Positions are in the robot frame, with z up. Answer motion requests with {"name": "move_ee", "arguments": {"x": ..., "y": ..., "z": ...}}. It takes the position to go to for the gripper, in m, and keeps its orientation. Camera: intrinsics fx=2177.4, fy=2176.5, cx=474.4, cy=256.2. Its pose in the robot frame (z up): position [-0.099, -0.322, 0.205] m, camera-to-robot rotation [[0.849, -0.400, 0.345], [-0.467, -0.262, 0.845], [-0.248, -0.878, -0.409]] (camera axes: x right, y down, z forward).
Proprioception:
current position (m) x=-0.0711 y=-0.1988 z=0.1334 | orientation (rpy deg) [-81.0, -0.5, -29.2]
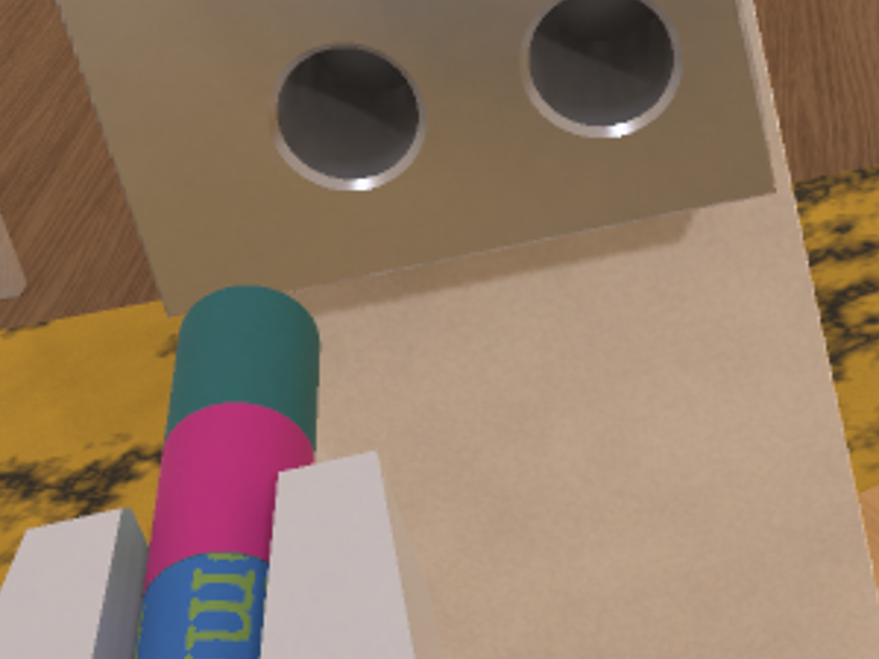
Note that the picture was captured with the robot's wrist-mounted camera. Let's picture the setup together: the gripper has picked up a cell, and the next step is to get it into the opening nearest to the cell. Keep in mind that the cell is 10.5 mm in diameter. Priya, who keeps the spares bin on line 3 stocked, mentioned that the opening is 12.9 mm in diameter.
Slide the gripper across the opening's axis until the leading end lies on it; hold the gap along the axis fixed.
{"name": "move_ee", "arguments": {"x": -0.0686, "y": -0.2004, "z": 0.1341}}
